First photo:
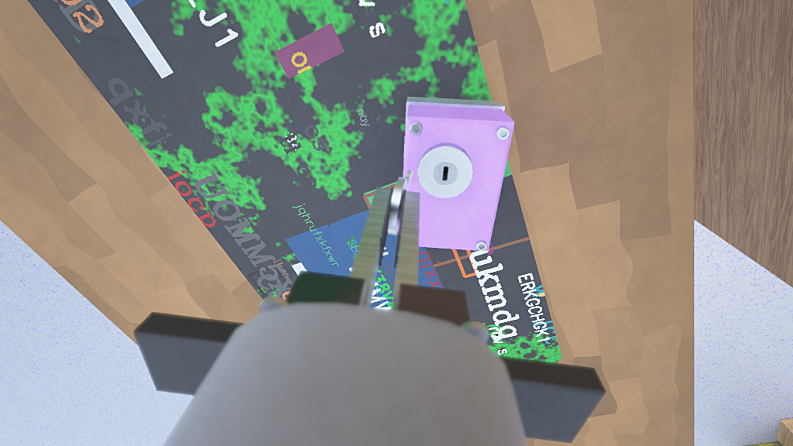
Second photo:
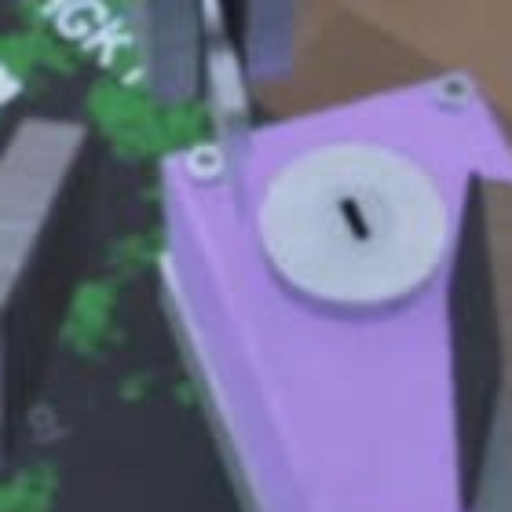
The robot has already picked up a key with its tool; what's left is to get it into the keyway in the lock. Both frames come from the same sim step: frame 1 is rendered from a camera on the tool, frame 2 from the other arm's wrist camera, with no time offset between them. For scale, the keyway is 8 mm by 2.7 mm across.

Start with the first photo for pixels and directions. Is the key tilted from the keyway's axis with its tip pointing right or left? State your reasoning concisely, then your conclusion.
Tip at (410, 172)
30 mm back along its center line: (400, 199)
If it were straight, that would be at (408, 197)
The difference has a component of 7.7 px left
At about 2.31 px/mm, that's 7.7 / 2.31 = 3.3 mm
Its rear end leans asin(3.3 / 30) = 6° that way, so its tip points right
=> right
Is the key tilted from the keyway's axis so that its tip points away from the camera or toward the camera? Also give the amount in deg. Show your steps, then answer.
Tip at (410, 172)
30 mm back along its center line: (400, 199)
If it were straight, that would be at (408, 197)
The difference has a component of 1.4 px away from the camera
At about 2.1 px/mm, that's 1.4 / 2.1 = 0.7 mm
Its rear end leans asin(0.7 / 30) = 1° that way, so its tip points toward the camera
=> toward, 1°
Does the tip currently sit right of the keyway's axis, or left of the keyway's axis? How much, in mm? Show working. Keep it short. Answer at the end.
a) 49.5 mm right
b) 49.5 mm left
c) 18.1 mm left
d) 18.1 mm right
Tip at (410, 172), keyway at (445, 173)
Gap along the axis ≈ 8.4 mm
Pushed straight in, it lands at (411, 166)
Its miss has a component of 34.2 px left
Scale that way ≈ 1.89 px/mm
Offset = 34.2 / 1.89 = 18.1 mm
=> c
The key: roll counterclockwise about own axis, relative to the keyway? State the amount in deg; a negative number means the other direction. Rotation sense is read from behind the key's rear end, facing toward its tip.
-4
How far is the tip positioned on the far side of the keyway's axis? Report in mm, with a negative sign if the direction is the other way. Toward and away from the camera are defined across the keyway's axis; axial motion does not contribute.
-4.7
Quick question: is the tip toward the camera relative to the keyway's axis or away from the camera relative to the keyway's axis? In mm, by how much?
toward, 4.7 mm
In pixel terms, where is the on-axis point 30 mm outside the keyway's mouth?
(449, 197)
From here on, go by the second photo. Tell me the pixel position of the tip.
(237, 209)
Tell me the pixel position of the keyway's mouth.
(354, 219)
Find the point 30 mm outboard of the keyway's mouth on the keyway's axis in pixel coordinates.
(372, 100)
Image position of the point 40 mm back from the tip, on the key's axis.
(212, 50)
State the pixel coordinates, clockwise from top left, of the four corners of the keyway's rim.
(337, 201), (353, 196), (372, 236), (356, 242)
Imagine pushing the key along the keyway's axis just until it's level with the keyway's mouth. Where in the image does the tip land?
(237, 239)
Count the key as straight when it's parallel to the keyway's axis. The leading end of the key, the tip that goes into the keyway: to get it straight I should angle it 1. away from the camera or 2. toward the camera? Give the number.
2
